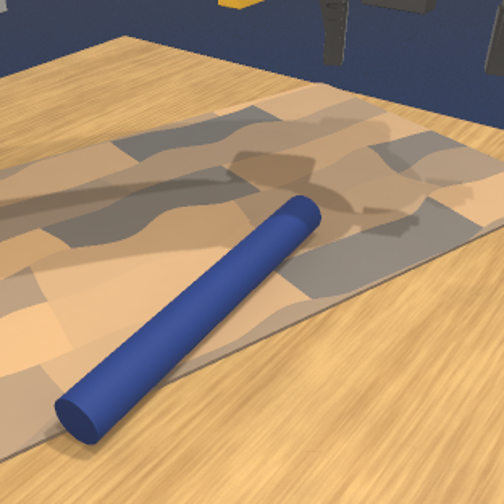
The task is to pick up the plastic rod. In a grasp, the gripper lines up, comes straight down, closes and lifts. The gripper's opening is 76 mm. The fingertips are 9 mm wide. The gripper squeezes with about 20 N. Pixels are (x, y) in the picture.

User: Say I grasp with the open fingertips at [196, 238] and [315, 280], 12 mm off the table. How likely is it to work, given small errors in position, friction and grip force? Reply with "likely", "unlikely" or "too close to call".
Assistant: likely
